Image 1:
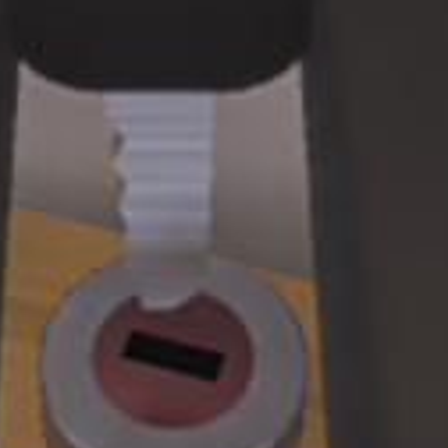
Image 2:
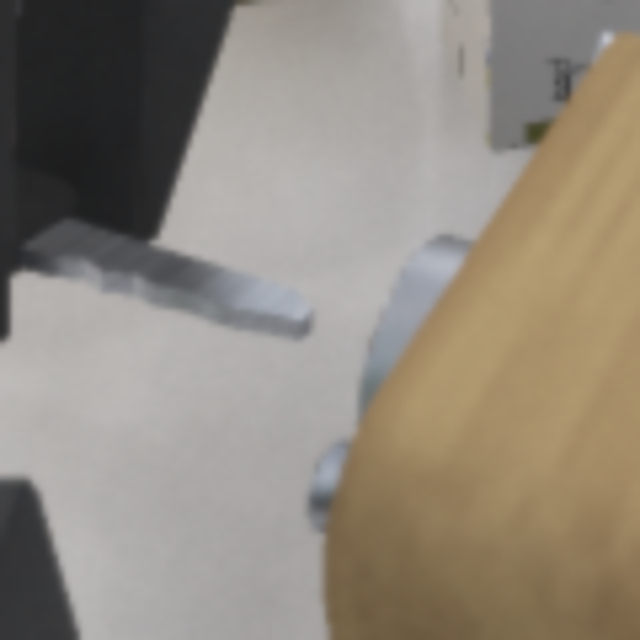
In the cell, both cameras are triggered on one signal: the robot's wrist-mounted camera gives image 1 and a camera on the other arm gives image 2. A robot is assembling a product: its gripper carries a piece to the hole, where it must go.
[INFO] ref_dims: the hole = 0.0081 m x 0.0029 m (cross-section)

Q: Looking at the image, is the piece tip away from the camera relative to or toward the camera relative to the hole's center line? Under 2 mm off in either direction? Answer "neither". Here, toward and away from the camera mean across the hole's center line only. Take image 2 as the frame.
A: neither
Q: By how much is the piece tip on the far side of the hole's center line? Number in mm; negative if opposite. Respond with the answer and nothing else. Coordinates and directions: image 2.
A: -1
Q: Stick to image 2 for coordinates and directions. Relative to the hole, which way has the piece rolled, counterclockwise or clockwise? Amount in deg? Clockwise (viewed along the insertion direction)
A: Counterclockwise, 17.3°
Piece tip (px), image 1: (157, 297)
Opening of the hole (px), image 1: (173, 356)
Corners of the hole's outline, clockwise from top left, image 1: (131, 328), (226, 354), (216, 384), (120, 358)
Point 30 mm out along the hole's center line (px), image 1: (175, 120)
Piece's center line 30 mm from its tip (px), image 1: (159, 39)
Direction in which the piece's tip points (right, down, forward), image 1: [0.00, 0.72, 0.70]
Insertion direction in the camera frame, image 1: [0.00, 0.72, 0.69]
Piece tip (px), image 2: (306, 326)
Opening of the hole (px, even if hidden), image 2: (411, 357)
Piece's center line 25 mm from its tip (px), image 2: (56, 247)
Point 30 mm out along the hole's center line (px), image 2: (106, 264)
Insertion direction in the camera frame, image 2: [0.93, 0.29, -0.22]
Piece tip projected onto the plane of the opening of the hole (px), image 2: (405, 356)
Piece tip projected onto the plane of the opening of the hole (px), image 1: (157, 363)
